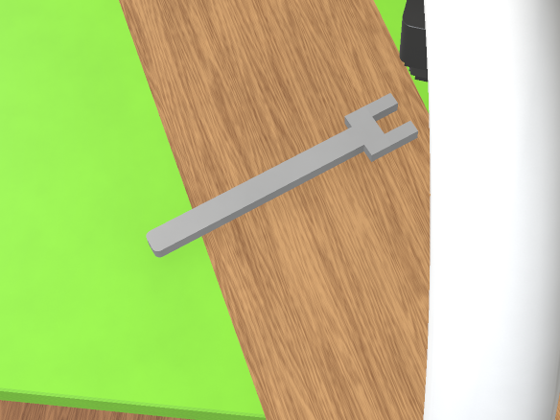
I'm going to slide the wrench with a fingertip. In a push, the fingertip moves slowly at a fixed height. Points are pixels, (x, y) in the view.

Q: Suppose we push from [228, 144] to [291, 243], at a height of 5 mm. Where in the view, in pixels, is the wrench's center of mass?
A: [293, 172]

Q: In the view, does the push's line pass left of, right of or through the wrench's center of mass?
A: Left of it

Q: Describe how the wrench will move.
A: It slides, and turns counterclockwise by about 35° (seen from above).
